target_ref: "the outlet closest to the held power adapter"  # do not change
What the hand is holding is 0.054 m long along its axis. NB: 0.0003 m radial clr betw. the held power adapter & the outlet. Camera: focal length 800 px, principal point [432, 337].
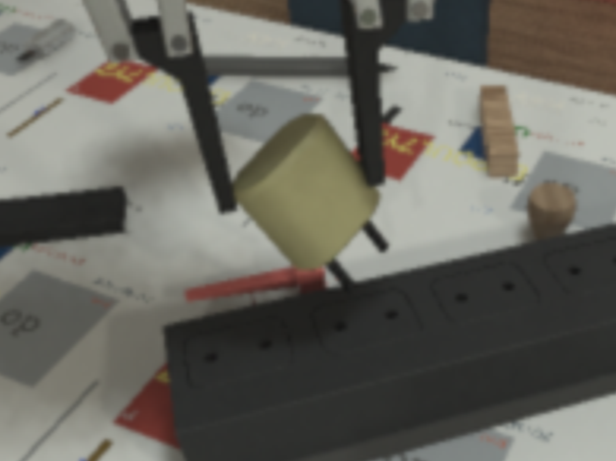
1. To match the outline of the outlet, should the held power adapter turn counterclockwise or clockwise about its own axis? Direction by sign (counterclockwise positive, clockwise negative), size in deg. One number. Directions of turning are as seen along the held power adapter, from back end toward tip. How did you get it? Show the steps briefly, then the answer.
Across its tip, its midline runs from [348, 292] to [388, 245]
Matched to the outlet, that would run from [342, 287] to [395, 249]
So it's rolled about 28° counterclockwise
Final answer: -28
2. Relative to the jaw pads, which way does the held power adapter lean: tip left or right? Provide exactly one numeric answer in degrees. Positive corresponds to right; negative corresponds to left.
27
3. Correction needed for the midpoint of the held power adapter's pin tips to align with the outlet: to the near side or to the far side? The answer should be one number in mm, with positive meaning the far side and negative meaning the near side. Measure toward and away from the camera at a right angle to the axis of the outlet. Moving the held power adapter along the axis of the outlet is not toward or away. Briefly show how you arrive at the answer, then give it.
Tip at [368, 268], outlet at [365, 320]
Gap along the axis ≈ 18.4 mm
Pushed straight in, it lands at [373, 309]
Its miss has a component of 10.1 px to the far side
Scale that way ≈ 1.72 px/mm
Offset = 10.1 / 1.72 = 5.9 mm
Final answer: -5.9
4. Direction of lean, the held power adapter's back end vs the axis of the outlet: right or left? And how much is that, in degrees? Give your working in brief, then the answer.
Tip at [368, 268]
50 mm back along its center line: [282, 160]
If it were straight, that would be at [354, 138]
The difference has a component of 74.0 px left
At about 3.22 px/mm, that's 74.0 / 3.22 = 23.0 mm
Its back end leans asin(23.0 / 50) = 27° that way, so its tip points right
Final answer: left, 27°
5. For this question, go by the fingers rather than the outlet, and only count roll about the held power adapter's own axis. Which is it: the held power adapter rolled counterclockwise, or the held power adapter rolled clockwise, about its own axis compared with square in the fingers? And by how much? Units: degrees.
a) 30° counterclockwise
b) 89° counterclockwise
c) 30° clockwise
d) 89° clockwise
a
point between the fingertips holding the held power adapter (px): [300, 188]
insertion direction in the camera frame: [0.04, 0.76, 0.65]
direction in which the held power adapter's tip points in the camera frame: [0.49, 0.62, 0.61]
